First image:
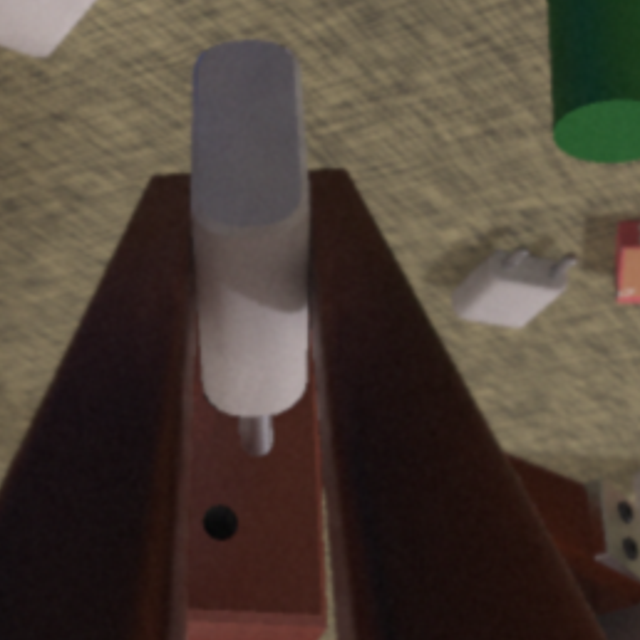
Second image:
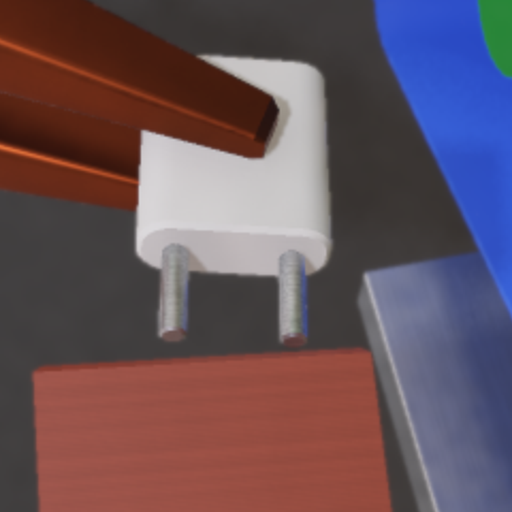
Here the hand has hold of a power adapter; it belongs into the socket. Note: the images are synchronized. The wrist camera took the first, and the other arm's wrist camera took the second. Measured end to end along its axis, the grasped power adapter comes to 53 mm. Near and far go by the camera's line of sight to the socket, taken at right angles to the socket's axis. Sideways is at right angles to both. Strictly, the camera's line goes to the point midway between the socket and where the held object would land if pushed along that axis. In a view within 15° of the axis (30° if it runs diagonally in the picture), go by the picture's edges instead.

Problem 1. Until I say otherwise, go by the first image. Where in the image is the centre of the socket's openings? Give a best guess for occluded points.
[220, 455]
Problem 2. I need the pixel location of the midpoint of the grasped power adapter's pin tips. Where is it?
[254, 383]
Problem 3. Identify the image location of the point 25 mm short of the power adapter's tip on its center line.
[251, 275]
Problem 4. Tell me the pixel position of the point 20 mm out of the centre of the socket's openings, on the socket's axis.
[251, 390]
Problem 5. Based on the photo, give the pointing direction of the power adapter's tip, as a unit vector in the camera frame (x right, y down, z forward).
[-0.01, 0.76, 0.65]
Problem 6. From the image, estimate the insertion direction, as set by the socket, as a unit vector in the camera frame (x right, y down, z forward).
[-0.24, 0.67, 0.70]
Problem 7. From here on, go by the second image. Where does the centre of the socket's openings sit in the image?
[180, 382]
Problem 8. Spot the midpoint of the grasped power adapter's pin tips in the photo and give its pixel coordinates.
[233, 339]
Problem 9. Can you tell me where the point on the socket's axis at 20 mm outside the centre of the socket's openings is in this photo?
[171, 263]
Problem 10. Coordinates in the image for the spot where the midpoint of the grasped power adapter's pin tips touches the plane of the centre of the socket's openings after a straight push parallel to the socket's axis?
[236, 373]
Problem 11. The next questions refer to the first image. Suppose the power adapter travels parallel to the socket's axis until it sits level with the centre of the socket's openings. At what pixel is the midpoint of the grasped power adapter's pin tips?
[246, 401]
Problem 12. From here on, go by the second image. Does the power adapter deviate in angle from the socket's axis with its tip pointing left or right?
Left
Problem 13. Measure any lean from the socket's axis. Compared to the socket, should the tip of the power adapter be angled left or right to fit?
Right.
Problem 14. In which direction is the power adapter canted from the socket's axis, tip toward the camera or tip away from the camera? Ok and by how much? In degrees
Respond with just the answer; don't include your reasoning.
Toward, 13.8°
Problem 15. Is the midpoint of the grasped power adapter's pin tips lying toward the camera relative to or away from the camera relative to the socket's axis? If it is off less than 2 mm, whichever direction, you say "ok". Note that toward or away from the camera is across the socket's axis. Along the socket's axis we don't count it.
Toward
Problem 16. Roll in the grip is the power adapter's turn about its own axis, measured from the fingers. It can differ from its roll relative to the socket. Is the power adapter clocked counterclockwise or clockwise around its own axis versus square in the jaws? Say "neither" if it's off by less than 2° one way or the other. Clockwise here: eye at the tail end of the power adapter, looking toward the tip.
neither
